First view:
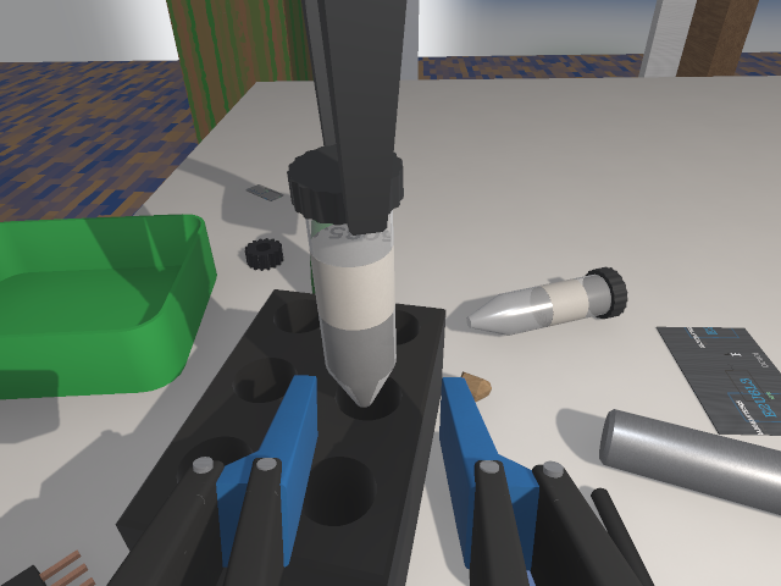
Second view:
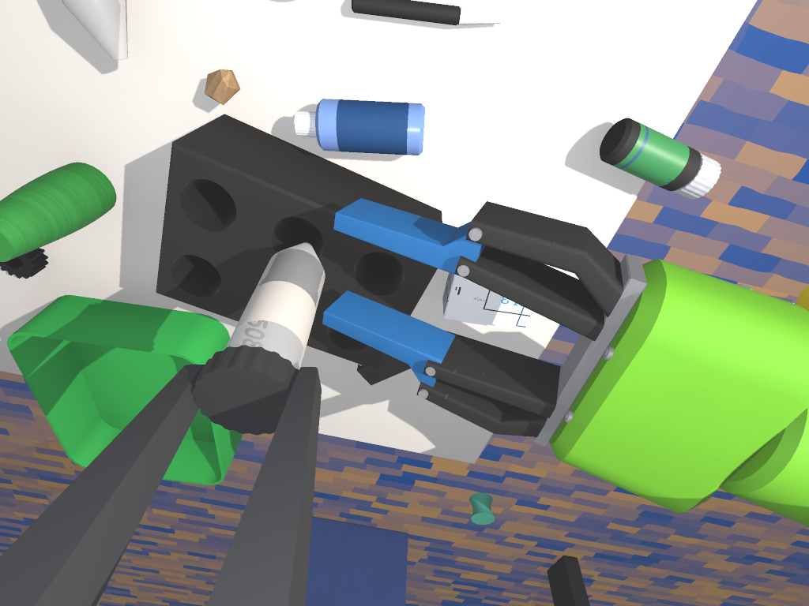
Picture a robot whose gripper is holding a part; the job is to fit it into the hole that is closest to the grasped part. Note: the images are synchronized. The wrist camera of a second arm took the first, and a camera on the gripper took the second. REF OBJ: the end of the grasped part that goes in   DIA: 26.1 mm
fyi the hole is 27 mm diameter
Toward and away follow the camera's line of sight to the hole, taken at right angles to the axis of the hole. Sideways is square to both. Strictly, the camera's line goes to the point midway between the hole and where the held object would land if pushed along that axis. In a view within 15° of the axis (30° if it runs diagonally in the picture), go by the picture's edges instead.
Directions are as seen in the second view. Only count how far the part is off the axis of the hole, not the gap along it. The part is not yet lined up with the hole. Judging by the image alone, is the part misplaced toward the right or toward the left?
Toward the right
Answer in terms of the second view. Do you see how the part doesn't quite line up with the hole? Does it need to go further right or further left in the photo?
It needs to go further left.
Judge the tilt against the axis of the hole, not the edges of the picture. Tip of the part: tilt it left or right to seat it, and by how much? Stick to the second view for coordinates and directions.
Right by 3°
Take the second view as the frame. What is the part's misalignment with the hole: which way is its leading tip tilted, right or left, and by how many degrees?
Left, 3 degrees
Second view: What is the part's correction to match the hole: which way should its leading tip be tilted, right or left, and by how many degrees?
Right, 3 degrees
